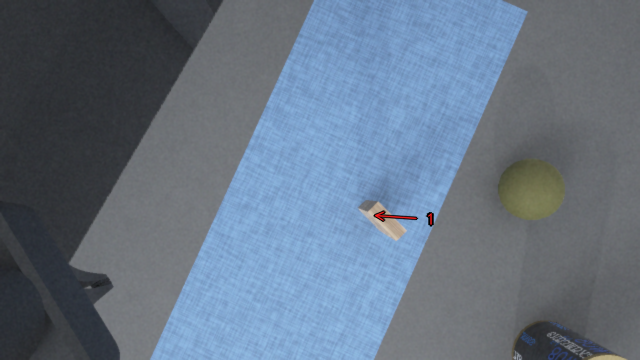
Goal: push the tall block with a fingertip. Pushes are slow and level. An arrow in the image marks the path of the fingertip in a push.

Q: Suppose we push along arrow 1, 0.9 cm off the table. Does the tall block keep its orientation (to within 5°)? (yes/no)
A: no
